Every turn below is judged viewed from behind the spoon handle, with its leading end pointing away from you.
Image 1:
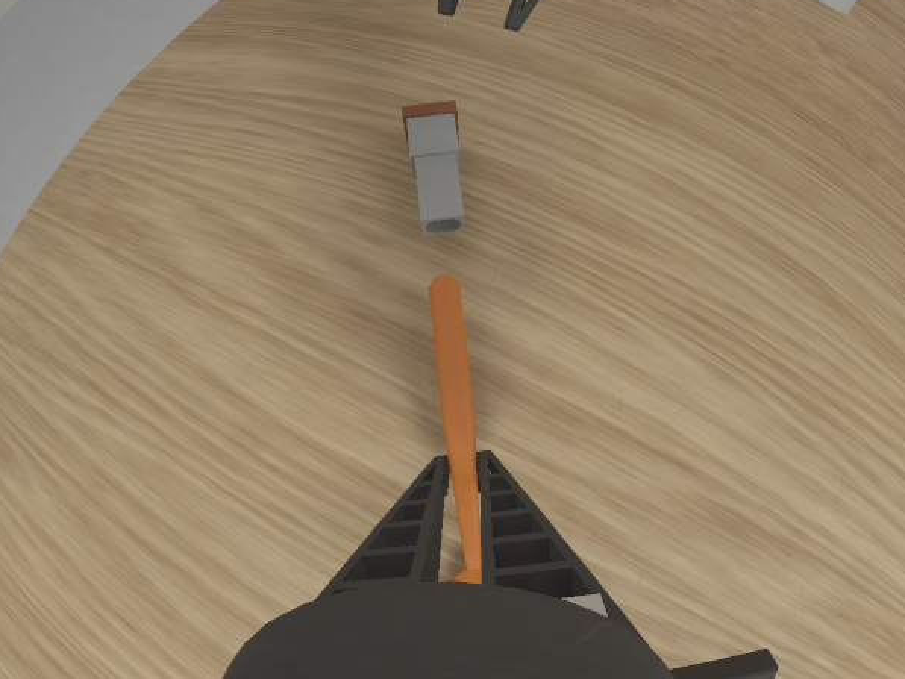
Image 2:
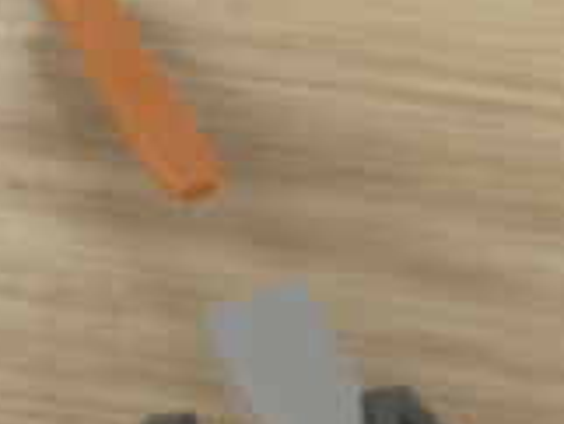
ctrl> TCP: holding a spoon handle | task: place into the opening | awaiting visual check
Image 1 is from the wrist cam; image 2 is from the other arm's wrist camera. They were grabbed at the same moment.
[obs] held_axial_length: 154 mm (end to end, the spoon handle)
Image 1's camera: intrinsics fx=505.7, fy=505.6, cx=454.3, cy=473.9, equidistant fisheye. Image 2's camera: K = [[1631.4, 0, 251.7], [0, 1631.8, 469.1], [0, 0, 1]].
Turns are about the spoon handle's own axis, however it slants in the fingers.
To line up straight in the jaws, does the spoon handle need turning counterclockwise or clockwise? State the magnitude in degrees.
0°
